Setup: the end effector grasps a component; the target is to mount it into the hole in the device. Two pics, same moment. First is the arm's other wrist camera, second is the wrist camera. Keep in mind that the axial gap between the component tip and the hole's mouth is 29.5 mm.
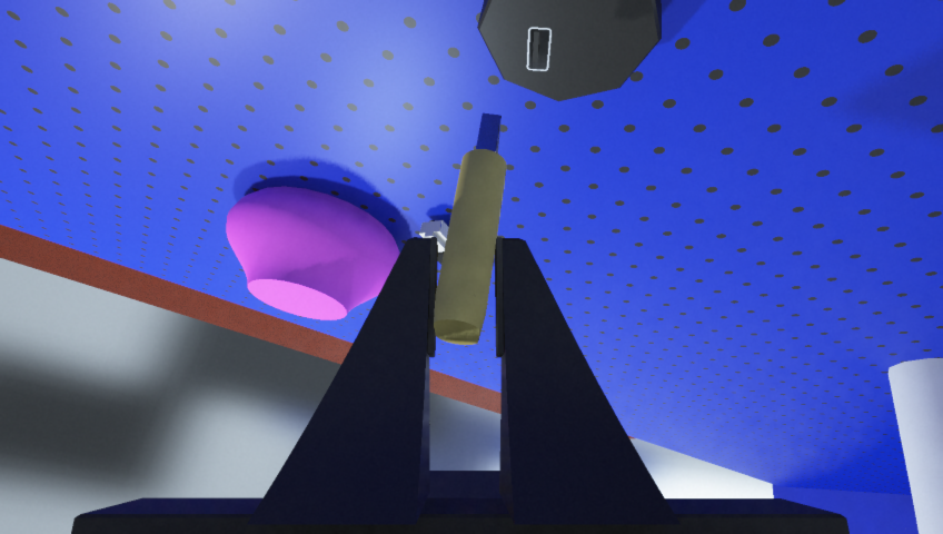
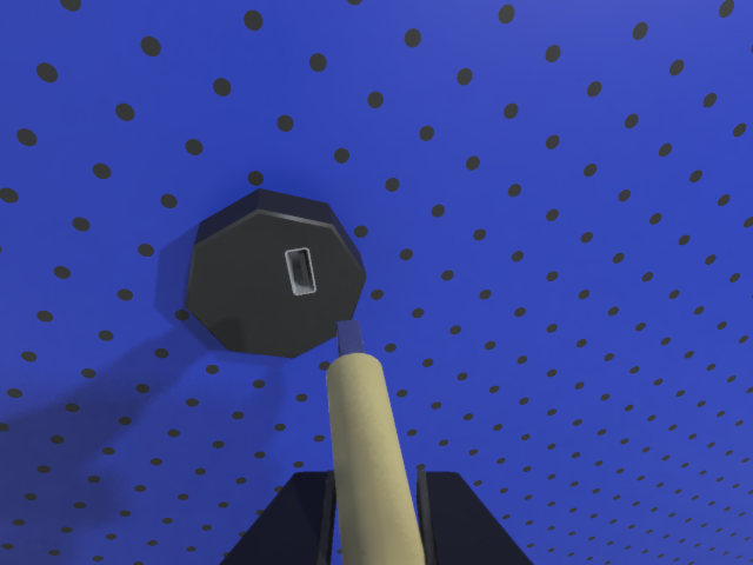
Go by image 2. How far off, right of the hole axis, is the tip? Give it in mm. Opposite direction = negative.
8

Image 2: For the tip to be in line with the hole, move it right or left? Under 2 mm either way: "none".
left

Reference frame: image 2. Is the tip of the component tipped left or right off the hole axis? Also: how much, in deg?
right, 1.5°

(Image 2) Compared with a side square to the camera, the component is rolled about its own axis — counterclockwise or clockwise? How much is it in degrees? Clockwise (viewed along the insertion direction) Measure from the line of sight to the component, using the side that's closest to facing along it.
clockwise, 4.4°
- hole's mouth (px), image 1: (538, 50)
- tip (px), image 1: (490, 131)
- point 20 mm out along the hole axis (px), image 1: (529, 105)
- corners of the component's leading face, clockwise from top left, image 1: (482, 112), (501, 114), (498, 148), (480, 146)
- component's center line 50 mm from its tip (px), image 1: (457, 326)
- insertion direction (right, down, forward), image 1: [0.17, -0.88, 0.44]
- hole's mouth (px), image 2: (301, 272)
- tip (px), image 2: (348, 343)
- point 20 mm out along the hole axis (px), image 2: (305, 320)
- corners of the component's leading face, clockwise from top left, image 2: (335, 320), (358, 318), (360, 363), (338, 366)
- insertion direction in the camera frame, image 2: [-0.17, -0.54, 0.82]
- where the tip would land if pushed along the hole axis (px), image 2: (333, 267)
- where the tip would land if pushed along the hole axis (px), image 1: (507, 47)

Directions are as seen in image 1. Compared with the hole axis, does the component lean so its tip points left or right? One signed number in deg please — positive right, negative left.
-1.5

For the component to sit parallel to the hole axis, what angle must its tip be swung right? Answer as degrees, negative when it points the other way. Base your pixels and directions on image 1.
1.5

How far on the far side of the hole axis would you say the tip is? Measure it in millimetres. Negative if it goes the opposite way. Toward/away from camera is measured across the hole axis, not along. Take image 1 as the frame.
1

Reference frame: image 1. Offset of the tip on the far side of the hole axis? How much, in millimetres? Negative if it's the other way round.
1

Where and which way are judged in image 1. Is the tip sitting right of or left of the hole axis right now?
left

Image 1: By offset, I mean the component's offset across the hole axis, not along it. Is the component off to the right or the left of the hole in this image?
The left
